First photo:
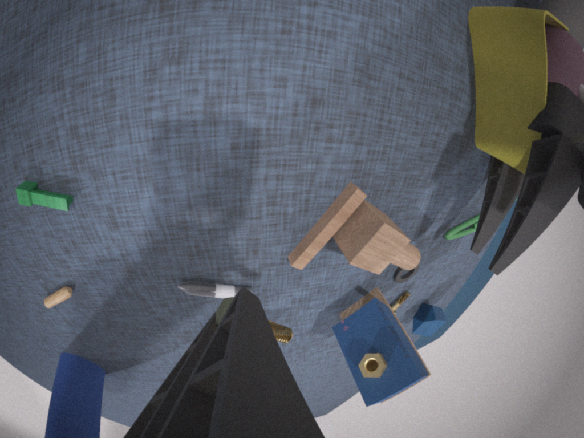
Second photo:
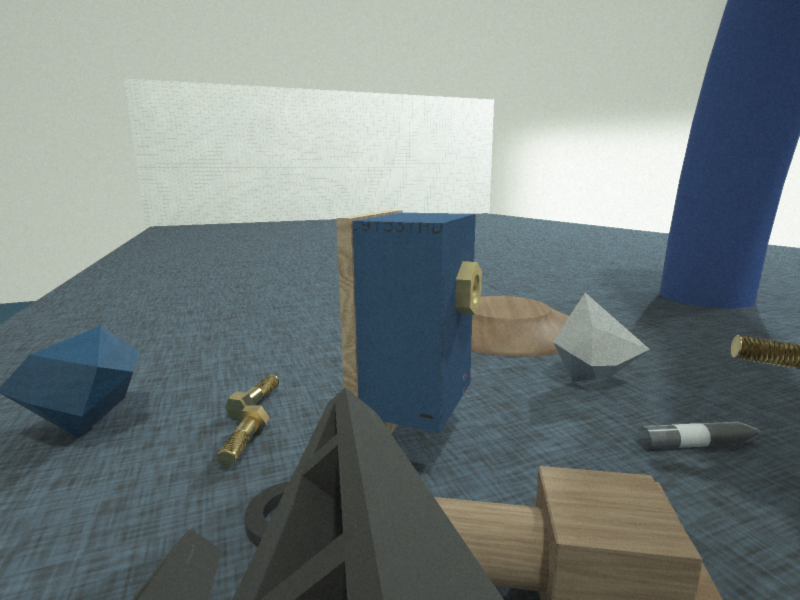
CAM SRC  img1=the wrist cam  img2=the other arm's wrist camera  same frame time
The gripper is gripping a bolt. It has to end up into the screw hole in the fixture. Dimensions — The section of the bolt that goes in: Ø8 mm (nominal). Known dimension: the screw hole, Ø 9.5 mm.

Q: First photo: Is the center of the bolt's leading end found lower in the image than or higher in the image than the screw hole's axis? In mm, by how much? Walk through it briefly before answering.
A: Leading end at (287, 335), screw hole at (371, 365)
Gap along the axis ≈ 85.6 mm
Pushed straight in, it lands at (362, 352)
Its miss has a component of 12.2 px toward the top of the picture
Scale that way ≈ 1.31 px/mm
Offset = 12.2 / 1.31 = 9.3 mm
=> 9.3 mm higher
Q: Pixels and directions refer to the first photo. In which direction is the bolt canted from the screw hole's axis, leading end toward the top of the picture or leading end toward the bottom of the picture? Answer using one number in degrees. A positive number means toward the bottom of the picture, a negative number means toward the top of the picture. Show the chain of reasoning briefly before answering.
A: Leading end at (287, 335)
30 mm back along its center line: (233, 315)
If it were straight, that would be at (235, 319)
The difference has a component of 3.2 px toward the top of the picture
At about 2.51 px/mm, that's 3.2 / 2.51 = 1.3 mm
Its tail end leans asin(1.3 / 30) = 2° that way, so its leading end points toward the bottom of the picture
=> 2
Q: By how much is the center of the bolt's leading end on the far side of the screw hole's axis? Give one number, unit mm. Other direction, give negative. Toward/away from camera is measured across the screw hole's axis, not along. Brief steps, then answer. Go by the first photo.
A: The first photo: leading end at (287, 335), screw hole at (371, 365)
The second photo: leading end at (735, 346), screw hole at (476, 288)
Let g be the gap along the axis, d the offset away from the first photo's camera, and s the offset downward in the first photo
s ≈ -9.3 mm
In the first photo it looks 39.2 mm out along the axis: 0.37 g + 0.93 d + 0.07 s = 39.2
In the second photo it looks 84.5 mm out along the axis: 0.98 g + 0.2 d + 0.08 s = 84.5
Solving: g = 85.2 mm, d = 9.0 mm
=> 9.0
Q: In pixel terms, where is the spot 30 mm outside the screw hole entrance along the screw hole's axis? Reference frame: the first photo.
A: (353, 364)
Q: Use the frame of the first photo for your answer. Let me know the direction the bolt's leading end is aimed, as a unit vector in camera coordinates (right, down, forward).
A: [0.68, 0.54, 0.50]
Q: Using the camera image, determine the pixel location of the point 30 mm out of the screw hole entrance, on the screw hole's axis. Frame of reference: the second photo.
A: (557, 295)
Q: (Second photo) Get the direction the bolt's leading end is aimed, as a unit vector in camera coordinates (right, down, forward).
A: [-0.93, -0.15, 0.33]
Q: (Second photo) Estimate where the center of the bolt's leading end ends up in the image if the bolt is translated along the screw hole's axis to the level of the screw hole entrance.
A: (476, 319)
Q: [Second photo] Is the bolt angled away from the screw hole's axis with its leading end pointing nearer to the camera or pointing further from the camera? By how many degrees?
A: 3° nearer
